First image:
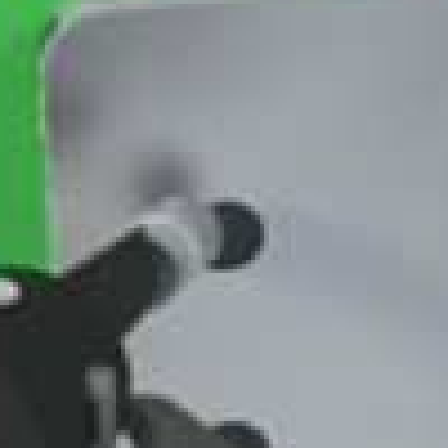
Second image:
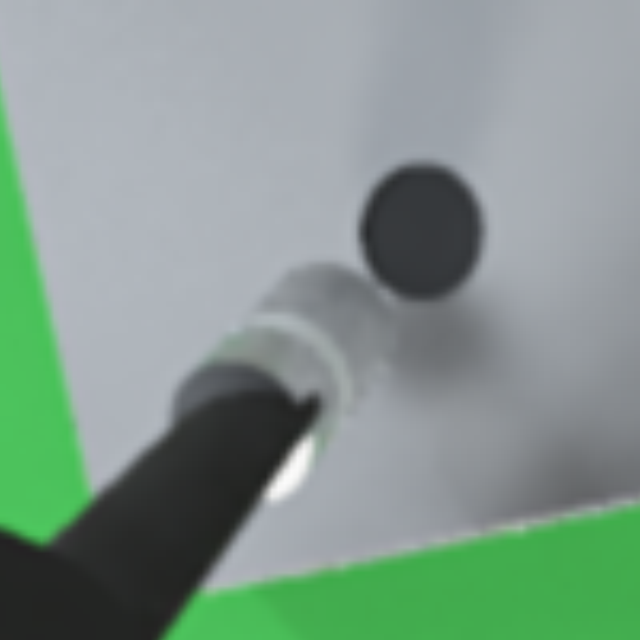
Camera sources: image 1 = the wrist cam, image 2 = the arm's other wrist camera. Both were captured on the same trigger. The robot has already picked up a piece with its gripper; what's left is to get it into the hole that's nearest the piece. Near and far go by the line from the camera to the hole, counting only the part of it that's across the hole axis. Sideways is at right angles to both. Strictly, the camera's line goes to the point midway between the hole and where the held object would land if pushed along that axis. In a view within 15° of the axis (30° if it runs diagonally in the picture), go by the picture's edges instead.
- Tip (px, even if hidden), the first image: (183, 232)
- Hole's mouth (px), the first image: (225, 236)
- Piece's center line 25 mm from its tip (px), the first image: (127, 281)
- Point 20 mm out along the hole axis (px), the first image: (245, 279)
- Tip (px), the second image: (333, 325)
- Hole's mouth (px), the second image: (421, 232)
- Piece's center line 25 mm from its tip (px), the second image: (220, 453)
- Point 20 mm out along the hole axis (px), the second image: (328, 215)
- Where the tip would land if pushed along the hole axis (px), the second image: (387, 329)
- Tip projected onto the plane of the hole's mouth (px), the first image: (175, 209)
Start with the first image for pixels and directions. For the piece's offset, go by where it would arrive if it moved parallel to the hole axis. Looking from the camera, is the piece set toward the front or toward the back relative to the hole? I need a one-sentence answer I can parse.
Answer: It is set toward the front.
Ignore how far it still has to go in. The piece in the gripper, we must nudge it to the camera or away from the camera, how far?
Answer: Away from the camera, 7 mm.
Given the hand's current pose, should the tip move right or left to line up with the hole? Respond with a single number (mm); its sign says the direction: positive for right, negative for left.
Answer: 5
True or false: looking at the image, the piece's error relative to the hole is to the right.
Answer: False
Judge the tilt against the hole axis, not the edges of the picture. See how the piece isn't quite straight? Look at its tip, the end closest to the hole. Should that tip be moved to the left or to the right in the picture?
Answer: Left
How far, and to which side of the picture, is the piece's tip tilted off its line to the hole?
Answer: 20° to the right
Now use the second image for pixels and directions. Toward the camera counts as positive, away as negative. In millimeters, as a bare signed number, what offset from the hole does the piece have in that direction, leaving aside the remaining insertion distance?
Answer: -2
